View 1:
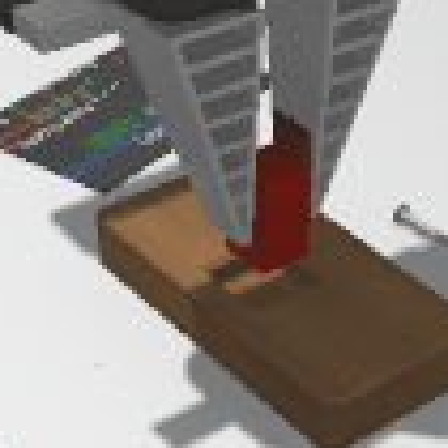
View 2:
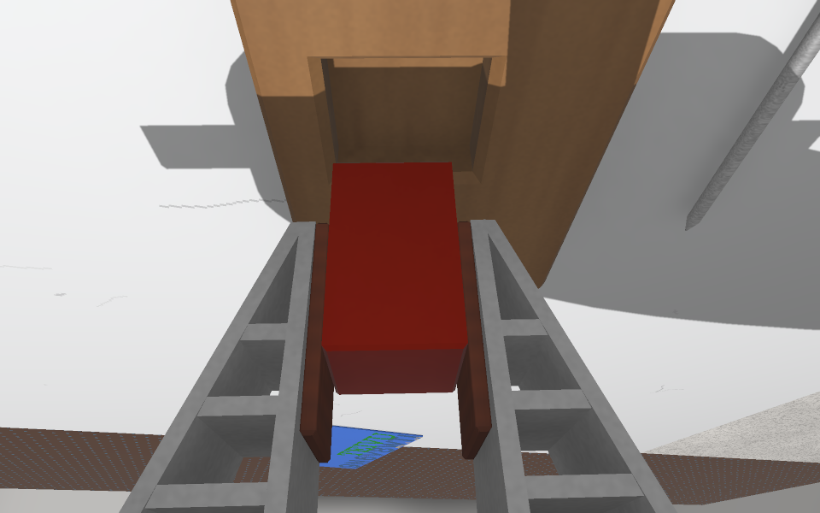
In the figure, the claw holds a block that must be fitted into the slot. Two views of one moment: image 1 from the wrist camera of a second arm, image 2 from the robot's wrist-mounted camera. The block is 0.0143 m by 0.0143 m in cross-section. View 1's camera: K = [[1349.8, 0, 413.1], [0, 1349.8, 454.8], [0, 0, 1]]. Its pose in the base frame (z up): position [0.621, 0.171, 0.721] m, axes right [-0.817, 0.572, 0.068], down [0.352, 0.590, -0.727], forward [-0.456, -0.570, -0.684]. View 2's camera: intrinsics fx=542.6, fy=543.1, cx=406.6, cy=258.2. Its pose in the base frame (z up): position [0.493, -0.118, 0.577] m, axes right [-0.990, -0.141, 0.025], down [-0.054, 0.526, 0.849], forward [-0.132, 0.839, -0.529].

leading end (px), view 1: (267,252)
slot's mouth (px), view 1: (264,272)
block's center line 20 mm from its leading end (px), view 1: (267,180)
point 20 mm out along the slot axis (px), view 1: (264,203)
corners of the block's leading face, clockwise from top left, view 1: (228,249), (272,230), (307,255), (262,275)
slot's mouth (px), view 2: (406,129)
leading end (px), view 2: (393,197)
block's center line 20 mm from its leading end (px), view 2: (394,337)
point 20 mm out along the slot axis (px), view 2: (410,254)
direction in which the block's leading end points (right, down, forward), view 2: [-0.02, -0.85, 0.53]
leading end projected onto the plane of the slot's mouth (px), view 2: (392,147)
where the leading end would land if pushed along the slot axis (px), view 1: (267,282)
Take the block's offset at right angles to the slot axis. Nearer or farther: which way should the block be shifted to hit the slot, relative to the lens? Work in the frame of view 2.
Nearer
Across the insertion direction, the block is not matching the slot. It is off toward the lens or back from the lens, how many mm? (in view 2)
Back from the lens, 4 mm.
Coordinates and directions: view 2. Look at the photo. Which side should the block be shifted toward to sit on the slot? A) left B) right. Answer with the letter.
B
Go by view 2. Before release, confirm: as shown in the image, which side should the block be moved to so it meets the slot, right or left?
Right
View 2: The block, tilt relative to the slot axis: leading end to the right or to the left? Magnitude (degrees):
0°
